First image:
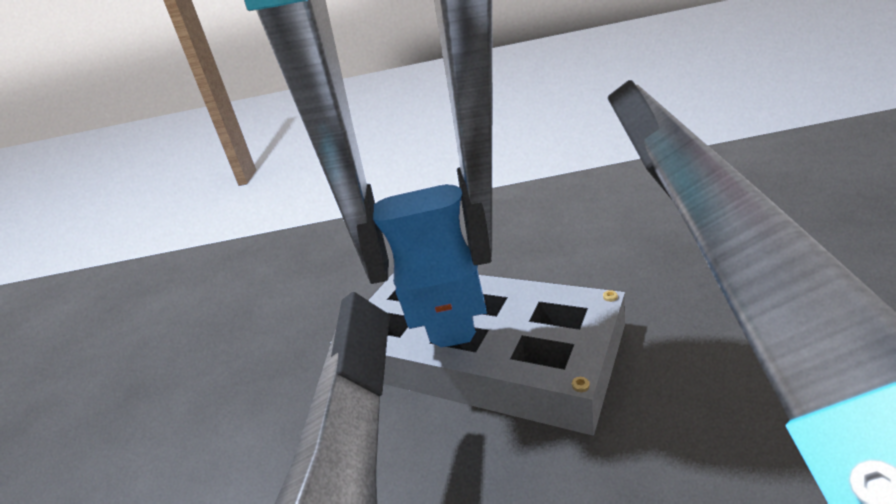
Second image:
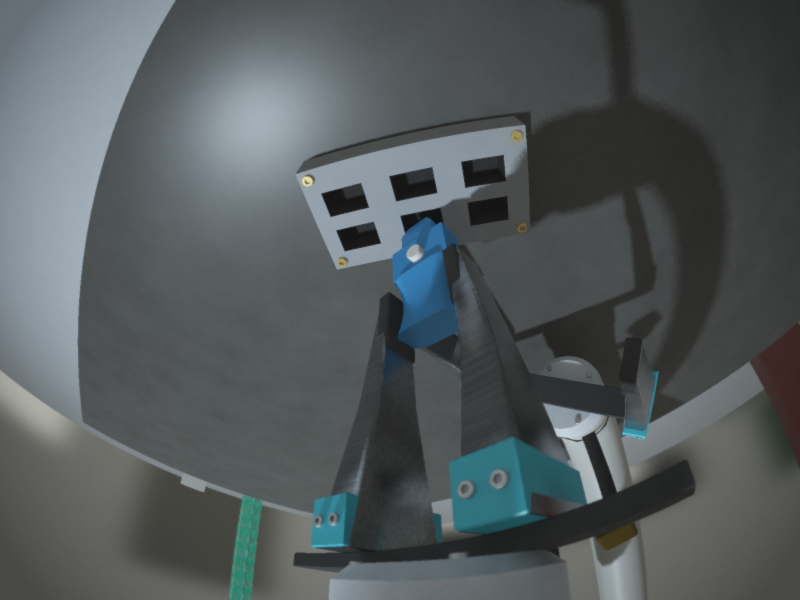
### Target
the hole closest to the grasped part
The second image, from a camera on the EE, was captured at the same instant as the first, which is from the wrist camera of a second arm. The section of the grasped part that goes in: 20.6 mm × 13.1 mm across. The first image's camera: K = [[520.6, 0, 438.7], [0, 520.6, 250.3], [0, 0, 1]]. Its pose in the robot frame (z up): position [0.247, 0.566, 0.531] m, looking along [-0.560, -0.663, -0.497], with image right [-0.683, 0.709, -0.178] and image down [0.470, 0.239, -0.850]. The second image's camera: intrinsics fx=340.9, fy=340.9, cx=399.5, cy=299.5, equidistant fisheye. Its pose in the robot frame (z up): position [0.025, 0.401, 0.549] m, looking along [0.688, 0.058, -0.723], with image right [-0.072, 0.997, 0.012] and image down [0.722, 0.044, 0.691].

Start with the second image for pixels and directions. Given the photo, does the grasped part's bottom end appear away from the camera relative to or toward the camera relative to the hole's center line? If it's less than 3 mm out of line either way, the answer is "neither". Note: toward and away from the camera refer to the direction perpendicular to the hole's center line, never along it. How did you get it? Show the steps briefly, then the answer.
The second image: tip at (421, 227), hole at (423, 223)
The first image: tip at (454, 338), hole at (459, 336)
Let g be the gap along the axis, d the offset away from the second image's camera, and s the offset to the right in the second image
s ≈ -1.0 mm
In the second image it looks 2.4 mm out along the axis: 0.52 g + 0.86 d = 2.4
In the first image it looks -0.2 mm out along the axis: 0.77 g - 0.51 d - 0.38 s = -0.2
Solving: g = 0.8 mm, d = 2.3 mm
Final answer: neither
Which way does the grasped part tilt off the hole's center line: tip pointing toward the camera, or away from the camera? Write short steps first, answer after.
If it were straight, the grasped part would be seen about 32° from end-on
It's seen about 37° from end-on
Its back end leans 37 - 32 = 5° away from the camera, so its tip points toward the camera
Final answer: Toward
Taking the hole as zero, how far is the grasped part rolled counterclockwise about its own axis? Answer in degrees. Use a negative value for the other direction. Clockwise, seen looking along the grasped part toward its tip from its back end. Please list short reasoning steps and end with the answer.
Across its tip, its midline runs from (413, 233) to (430, 221)
Matched to the hole, that would run from (410, 229) to (433, 225)
So it's rolled about 28° counterclockwise
Final answer: 28
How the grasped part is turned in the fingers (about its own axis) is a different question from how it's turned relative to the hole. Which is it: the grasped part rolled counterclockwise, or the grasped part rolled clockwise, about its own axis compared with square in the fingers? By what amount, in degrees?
2° clockwise
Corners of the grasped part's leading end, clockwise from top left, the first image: (439, 334), (468, 328), (469, 341), (440, 347)
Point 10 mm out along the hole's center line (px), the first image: (455, 319)
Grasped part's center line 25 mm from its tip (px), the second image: (425, 255)
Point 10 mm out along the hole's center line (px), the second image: (424, 232)
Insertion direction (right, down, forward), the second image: [-0.01, -0.69, 0.72]
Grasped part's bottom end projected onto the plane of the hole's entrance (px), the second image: (421, 226)
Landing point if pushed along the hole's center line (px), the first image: (454, 339)
